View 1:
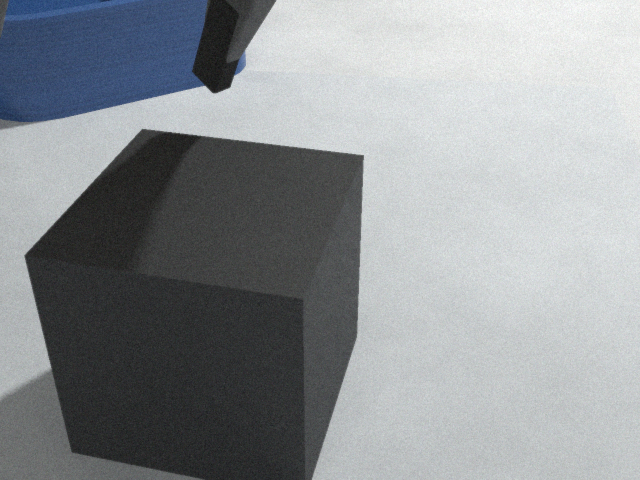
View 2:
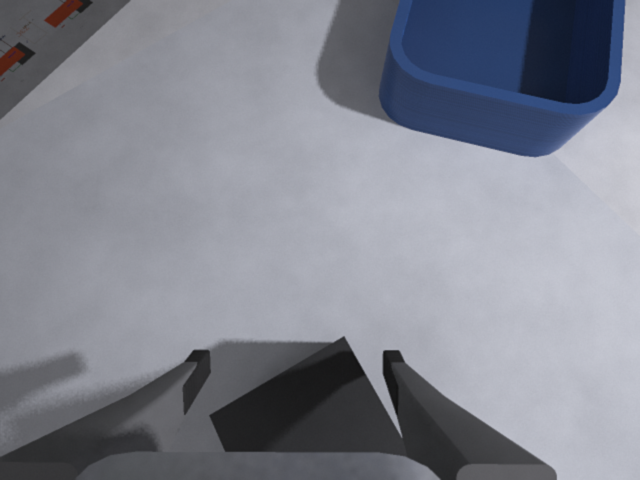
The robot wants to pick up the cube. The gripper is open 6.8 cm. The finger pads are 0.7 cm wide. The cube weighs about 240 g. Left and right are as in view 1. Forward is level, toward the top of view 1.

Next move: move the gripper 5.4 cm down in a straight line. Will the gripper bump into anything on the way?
Yes
